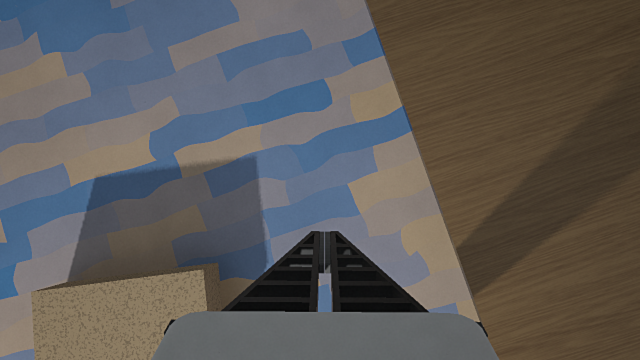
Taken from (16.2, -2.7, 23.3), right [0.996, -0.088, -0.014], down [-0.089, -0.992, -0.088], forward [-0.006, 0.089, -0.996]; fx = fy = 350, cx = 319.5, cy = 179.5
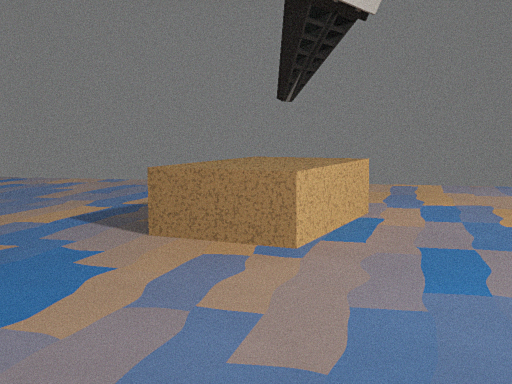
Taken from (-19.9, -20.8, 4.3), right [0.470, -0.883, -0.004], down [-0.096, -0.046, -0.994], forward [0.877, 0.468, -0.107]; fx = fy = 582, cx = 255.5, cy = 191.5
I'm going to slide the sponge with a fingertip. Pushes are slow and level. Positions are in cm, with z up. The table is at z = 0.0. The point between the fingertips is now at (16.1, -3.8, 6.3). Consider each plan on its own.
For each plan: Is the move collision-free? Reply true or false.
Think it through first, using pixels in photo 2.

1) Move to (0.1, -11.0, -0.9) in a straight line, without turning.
Path of the gripper's tip: (284, 100) to (274, 263)
Height above the table: 6.3 cm to -0.9 cm
After 9.0 cm, a finger hits the sponge at (279, 158).
Answer: false

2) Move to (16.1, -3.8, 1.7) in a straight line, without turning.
Path of the gripper's tip: (284, 100) to (284, 167)
Height above the table: 6.3 cm to 1.7 cm
Nothing is in the way.
Answer: true
